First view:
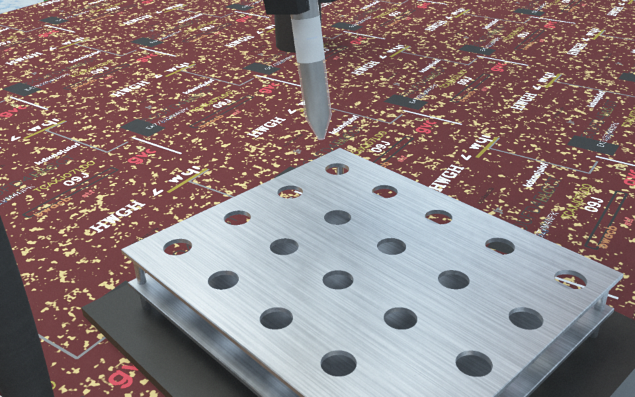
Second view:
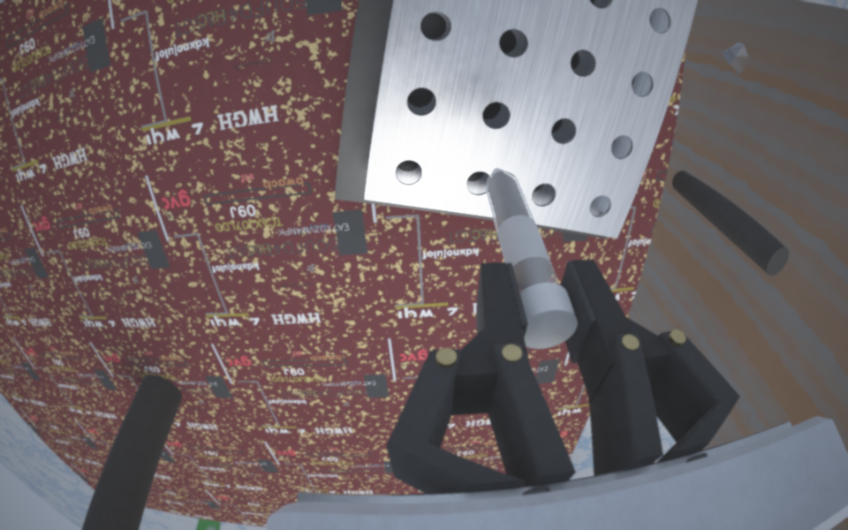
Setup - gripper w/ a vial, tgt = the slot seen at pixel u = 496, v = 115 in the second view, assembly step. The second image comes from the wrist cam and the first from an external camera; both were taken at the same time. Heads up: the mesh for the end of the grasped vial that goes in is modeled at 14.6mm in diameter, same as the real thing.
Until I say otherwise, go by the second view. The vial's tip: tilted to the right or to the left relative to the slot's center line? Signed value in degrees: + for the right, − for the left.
+1
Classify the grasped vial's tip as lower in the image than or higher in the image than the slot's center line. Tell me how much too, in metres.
lower, 0.0161 m
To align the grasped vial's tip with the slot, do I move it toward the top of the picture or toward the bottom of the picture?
up
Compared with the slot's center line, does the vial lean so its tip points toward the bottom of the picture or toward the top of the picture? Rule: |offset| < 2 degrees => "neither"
up
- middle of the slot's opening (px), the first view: (337, 217)
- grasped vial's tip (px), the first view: (321, 138)
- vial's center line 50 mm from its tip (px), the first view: (309, 48)
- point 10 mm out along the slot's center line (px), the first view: (337, 202)
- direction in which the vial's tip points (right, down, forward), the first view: [0.12, 0.90, 0.42]
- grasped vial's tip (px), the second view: (496, 171)
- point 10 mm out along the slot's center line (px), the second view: (500, 120)
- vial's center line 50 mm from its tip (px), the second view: (520, 241)
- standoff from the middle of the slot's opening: 0.0412 m
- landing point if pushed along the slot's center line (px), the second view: (480, 144)
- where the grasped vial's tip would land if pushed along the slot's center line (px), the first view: (322, 202)
